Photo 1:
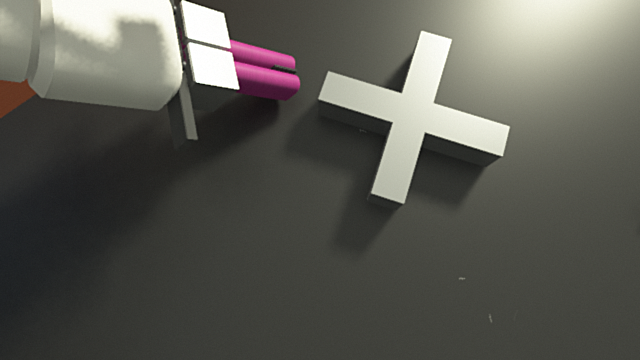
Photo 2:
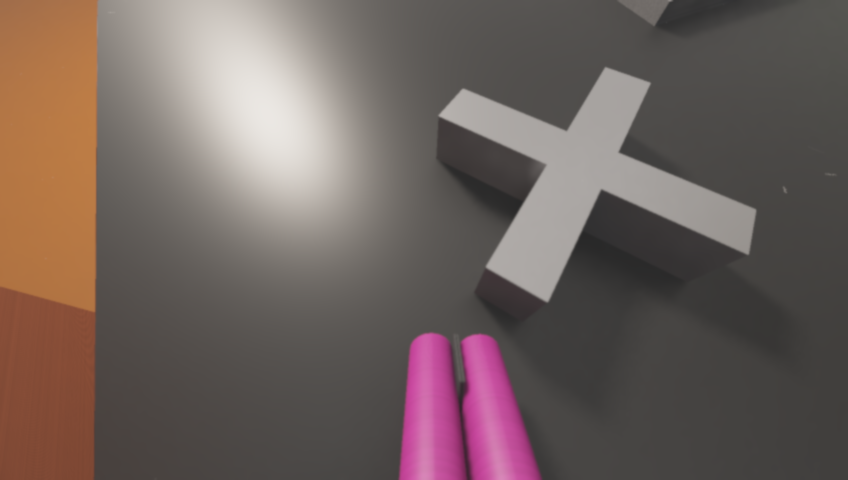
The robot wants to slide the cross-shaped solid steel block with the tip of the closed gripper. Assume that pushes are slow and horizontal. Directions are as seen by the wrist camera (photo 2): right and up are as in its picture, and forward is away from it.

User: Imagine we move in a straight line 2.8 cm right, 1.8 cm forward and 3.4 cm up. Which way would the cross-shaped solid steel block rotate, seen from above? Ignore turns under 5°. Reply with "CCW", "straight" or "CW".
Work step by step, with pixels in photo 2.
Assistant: The push goes from (454, 361) to (521, 254).
In photo 2, it goes mostly up.
The center of mass is at (568, 179). Projected to the push's height, it's at (565, 184).
The push's line passes through the center of mass.
Pushing up, through the center of mass, slides it with almost no turn.
Answer: straight

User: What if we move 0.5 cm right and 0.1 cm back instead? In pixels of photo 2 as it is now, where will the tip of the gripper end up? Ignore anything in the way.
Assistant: (469, 363)

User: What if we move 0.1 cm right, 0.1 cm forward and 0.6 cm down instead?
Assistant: (457, 378)

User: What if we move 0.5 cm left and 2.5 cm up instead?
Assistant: (439, 285)

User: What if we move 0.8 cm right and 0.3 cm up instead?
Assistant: (477, 352)

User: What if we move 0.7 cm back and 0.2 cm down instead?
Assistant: (456, 376)
